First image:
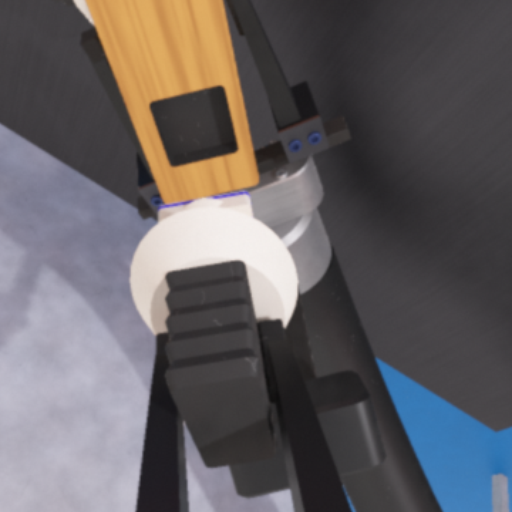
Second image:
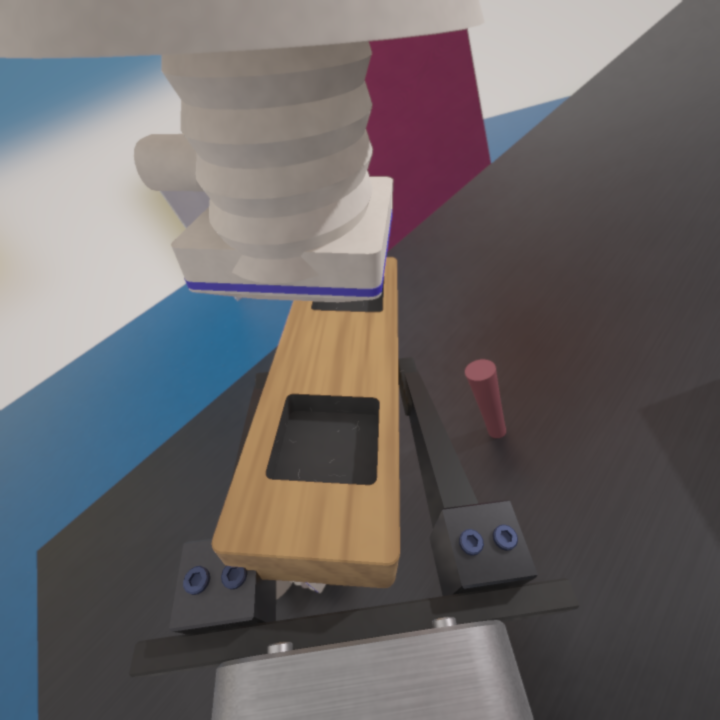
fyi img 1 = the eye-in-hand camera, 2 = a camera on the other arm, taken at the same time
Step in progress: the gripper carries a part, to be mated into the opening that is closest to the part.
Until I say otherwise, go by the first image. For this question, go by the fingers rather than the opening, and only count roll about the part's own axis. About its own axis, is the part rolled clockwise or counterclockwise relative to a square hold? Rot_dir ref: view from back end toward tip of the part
counterclockwise

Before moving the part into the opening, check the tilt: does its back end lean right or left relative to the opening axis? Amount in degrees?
1.3° left

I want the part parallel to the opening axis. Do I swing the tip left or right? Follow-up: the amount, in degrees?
1.3° left

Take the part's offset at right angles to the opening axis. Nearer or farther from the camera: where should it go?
nearer

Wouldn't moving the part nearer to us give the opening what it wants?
Yes

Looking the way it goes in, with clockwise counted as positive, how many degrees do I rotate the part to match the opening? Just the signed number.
-2.9
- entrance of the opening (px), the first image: (195, 128)
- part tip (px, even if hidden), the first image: (210, 222)
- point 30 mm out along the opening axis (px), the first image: (201, 177)
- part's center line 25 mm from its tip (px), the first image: (215, 281)
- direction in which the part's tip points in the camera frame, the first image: [-0.11, -0.76, 0.65]
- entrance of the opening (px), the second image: (327, 434)
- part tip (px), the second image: (306, 275)
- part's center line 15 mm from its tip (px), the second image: (292, 176)
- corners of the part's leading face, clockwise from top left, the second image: (277, 253), (355, 255), (342, 302), (251, 298)
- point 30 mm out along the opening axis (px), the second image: (317, 349)
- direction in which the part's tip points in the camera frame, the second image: [0.03, 0.72, 0.69]
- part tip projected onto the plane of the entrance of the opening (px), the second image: (327, 445)
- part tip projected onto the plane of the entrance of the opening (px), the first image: (199, 136)

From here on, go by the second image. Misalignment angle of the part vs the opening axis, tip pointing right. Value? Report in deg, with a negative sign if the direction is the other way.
1.3
